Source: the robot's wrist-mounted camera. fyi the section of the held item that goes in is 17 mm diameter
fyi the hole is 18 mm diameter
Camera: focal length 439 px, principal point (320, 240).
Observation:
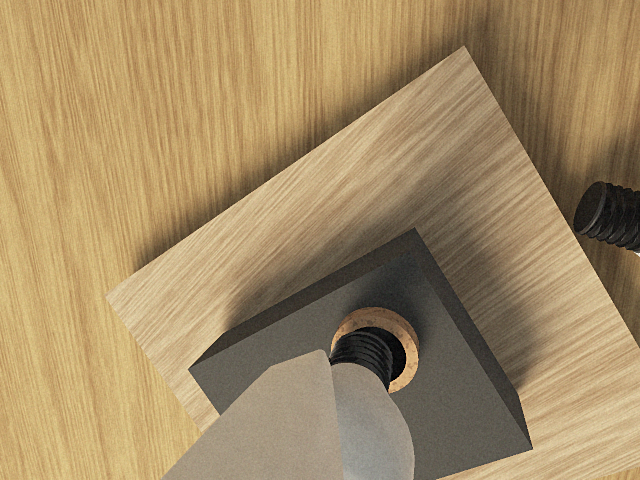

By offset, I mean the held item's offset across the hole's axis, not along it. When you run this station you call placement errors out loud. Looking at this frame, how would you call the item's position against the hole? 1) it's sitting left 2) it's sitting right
1

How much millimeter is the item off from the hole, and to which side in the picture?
2.7 mm to the left

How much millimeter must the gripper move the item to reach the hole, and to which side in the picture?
2.7 mm to the right

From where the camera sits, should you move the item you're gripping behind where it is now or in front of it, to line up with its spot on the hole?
Behind
